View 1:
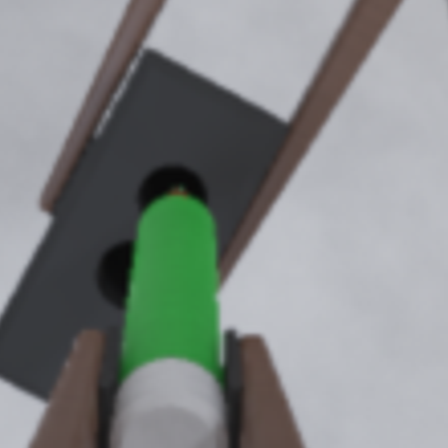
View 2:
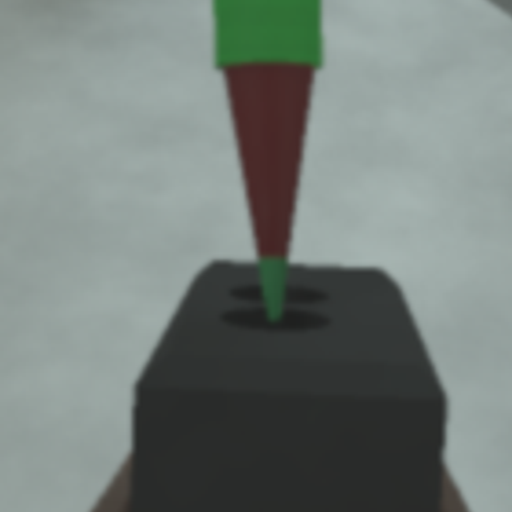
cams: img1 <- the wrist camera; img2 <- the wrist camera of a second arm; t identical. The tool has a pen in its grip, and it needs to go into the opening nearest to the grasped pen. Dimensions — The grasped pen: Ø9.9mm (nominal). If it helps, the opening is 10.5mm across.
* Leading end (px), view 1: (178, 190)
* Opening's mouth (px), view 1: (172, 199)
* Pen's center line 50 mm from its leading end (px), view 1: (174, 296)
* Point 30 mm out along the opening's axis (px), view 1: (168, 224)
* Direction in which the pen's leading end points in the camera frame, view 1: [-0.08, -0.17, 0.98]
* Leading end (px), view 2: (274, 319)
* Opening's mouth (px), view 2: (275, 318)
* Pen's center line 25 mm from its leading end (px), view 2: (268, 46)
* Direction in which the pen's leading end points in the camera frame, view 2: [0.02, 1.00, 0.04]
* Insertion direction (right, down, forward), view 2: [-0.06, 0.99, 0.16]
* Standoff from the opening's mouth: 0 mm
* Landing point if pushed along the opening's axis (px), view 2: (274, 322)
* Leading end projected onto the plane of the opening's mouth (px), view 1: (178, 190)

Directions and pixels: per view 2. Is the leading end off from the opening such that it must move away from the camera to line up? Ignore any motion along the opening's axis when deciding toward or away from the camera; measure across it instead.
Yes

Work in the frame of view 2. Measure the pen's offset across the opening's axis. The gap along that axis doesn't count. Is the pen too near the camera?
Yes

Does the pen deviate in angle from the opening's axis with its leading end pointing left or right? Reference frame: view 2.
Right

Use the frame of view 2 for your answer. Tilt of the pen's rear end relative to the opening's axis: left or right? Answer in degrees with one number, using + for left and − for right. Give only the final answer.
4

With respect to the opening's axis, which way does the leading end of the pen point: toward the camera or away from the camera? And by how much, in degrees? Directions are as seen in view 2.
Toward, 7°

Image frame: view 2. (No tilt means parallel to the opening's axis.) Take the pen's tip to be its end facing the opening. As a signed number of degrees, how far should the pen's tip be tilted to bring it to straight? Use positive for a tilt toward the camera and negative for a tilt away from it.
-7°
